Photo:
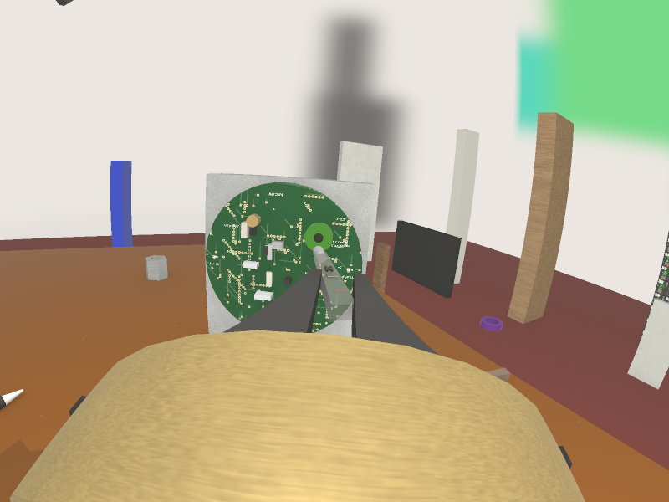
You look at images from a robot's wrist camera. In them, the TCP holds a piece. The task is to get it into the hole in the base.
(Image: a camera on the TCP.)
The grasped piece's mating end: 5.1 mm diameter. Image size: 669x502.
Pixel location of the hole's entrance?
(318, 237)
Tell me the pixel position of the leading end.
(317, 250)
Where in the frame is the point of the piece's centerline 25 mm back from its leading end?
(328, 276)
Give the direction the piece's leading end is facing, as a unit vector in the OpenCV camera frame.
[-0.22, -0.44, 0.87]
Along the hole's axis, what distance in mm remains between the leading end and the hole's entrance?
Can't tell exactly when looking along the axis: roughly 18 to 38 mm. A look from the side would settle it.
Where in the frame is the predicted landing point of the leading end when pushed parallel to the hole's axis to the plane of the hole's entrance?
(322, 238)
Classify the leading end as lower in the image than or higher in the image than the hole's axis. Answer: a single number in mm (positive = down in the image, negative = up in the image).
0.1
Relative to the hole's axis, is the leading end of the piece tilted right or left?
left
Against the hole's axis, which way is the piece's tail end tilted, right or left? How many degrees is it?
right, 15°
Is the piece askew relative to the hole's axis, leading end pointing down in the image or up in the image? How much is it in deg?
up, 13°
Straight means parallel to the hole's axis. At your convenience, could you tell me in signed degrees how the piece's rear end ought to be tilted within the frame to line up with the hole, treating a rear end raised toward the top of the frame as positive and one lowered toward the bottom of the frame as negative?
+13°
